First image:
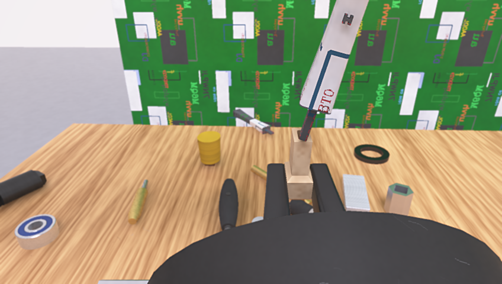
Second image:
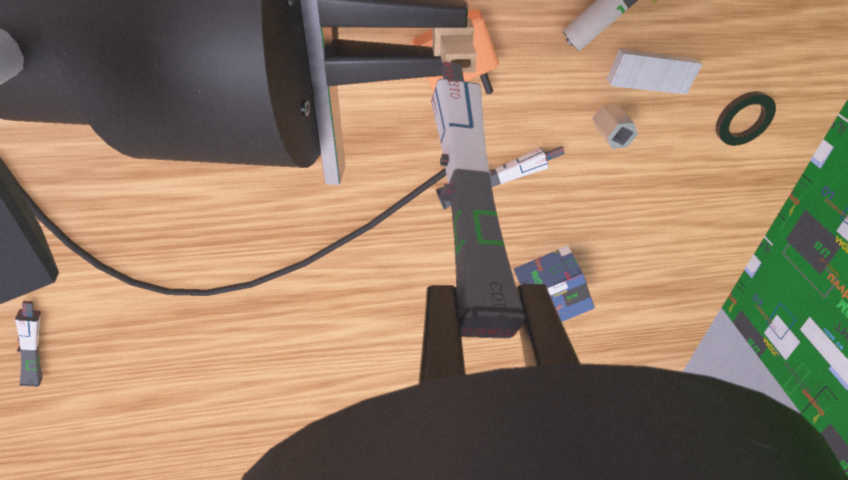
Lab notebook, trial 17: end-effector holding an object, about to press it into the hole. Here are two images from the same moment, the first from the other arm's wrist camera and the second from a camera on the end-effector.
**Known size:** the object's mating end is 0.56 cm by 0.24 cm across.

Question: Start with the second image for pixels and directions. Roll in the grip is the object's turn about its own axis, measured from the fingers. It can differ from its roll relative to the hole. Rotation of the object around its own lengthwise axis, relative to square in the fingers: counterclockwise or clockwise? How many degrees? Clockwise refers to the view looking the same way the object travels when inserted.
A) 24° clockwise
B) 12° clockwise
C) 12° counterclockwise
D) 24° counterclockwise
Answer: B
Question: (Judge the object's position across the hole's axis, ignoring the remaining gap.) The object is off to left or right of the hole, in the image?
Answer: Left
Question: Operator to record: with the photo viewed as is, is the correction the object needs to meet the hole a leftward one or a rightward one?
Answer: Rightward
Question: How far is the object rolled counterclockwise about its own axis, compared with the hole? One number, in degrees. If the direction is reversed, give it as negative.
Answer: -11
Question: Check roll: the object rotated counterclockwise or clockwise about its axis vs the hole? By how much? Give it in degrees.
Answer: Clockwise, 11°
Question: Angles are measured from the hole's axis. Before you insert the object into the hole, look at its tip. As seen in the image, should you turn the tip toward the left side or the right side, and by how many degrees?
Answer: The left side, 5 degrees
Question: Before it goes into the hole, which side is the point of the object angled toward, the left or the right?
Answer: It's angled toward the right.
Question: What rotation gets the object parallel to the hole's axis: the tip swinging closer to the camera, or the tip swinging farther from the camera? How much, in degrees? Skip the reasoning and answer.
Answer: Farther, 11°
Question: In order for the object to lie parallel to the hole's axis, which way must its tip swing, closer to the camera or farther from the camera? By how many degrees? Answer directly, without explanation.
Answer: Farther, 11°
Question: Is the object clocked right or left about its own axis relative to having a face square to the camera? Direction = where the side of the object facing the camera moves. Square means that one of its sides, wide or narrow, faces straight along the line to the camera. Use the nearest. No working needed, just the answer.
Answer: Right
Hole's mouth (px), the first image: [301, 134]
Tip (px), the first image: [303, 136]
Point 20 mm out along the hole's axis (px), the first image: [307, 75]
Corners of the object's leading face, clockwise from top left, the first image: [300, 131], [307, 133], [306, 142], [299, 139]
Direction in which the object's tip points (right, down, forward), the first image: [-0.21, 0.82, 0.53]
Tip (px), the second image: [451, 65]
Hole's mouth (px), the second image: [460, 63]
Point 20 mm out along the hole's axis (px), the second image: [471, 97]
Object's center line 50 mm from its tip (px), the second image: [472, 201]
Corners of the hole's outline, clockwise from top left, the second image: [451, 59], [471, 58], [470, 67], [450, 68]
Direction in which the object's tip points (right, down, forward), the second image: [-0.07, -0.81, 0.58]
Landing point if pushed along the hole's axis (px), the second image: [451, 64]
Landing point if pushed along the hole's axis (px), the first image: [303, 139]
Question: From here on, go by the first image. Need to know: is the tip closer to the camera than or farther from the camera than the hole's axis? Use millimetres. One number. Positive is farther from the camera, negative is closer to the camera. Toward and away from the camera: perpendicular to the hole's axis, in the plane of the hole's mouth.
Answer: -2.8
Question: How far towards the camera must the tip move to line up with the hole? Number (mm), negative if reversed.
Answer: -2.8
